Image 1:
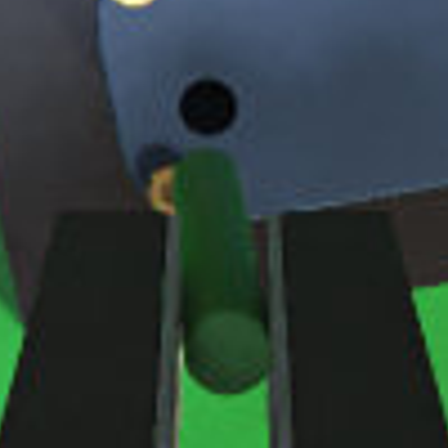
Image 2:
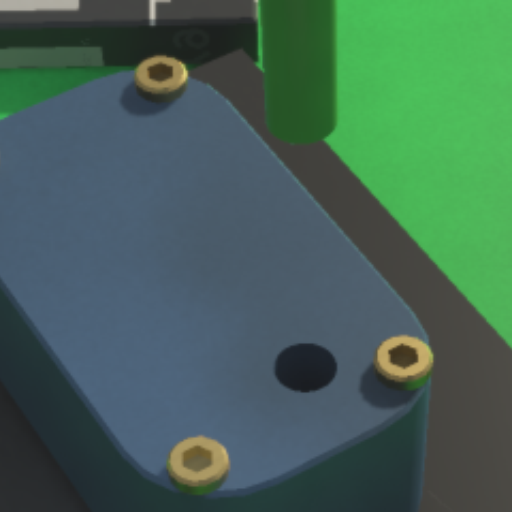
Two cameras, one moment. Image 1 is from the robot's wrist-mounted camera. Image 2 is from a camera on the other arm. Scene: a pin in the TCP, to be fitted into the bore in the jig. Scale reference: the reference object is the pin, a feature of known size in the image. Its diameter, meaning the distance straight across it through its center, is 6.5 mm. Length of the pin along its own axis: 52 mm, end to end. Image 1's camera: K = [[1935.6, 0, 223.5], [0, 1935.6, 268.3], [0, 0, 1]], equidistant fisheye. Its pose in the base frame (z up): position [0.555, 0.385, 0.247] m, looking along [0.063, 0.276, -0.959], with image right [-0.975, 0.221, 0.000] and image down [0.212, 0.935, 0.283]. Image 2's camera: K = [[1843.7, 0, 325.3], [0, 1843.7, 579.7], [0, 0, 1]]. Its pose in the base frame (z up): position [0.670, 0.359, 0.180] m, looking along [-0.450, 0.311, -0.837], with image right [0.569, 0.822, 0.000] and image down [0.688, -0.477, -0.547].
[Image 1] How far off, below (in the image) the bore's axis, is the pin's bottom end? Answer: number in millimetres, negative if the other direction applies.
0.0

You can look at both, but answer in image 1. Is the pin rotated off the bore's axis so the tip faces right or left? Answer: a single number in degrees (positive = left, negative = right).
2.3

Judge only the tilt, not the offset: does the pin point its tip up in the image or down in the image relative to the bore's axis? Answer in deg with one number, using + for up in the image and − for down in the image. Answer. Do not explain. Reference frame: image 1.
0.1
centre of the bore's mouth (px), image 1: (208, 107)
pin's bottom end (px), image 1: (205, 178)
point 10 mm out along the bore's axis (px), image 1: (207, 126)
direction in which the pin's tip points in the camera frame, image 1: [-0.04, -0.28, 0.96]
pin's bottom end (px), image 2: (301, 122)
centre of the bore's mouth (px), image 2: (305, 367)
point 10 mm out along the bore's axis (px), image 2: (304, 303)
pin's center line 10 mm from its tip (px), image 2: (299, 30)
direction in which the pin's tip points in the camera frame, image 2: [0.01, 0.58, 0.82]
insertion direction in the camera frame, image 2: [0.00, 0.55, 0.84]
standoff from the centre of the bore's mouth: 34.1 mm
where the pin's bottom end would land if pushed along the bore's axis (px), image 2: (305, 367)
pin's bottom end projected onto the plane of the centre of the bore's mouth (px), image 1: (208, 107)

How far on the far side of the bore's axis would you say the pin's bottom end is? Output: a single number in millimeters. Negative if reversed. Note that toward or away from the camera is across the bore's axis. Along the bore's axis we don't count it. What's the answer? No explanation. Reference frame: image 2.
0.0
